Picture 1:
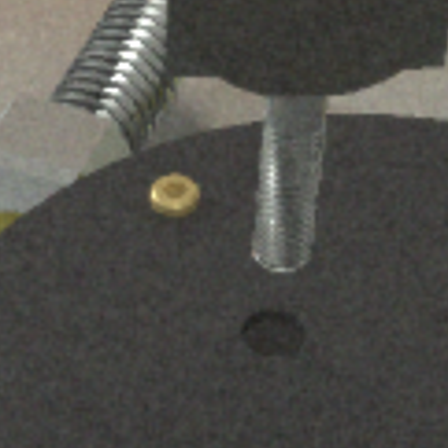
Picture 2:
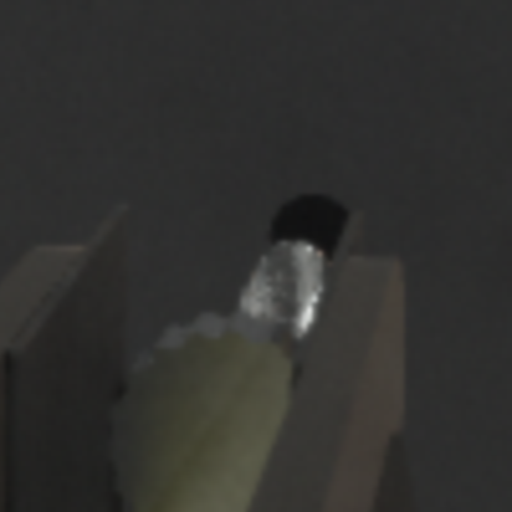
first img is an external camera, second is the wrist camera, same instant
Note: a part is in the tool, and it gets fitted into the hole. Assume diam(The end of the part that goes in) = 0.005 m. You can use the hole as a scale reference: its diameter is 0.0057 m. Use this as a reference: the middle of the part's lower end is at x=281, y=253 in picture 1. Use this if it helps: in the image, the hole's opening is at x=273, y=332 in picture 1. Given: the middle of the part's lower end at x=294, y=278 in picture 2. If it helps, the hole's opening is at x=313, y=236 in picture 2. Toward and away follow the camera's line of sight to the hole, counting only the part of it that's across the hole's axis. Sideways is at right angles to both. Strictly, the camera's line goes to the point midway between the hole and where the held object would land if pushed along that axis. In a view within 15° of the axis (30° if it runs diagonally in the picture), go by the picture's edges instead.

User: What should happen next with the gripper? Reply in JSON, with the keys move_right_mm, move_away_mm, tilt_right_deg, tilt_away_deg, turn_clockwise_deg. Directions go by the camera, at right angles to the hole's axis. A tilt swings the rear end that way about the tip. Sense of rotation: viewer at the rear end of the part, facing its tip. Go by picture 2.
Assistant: {"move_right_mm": 0.0, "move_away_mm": 0.0, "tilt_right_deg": 0, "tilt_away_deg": 0, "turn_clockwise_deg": 0}
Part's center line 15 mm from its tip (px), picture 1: x=294, y=122
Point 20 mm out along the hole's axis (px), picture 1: x=290, y=168
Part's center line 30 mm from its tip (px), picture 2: x=223, y=442
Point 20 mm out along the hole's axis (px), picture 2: x=273, y=326
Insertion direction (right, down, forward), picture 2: [-0.01, -0.12, 0.99]
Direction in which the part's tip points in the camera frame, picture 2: [-0.01, -0.12, 0.99]
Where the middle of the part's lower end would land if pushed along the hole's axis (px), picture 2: x=313, y=236
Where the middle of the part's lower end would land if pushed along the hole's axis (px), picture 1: x=273, y=332
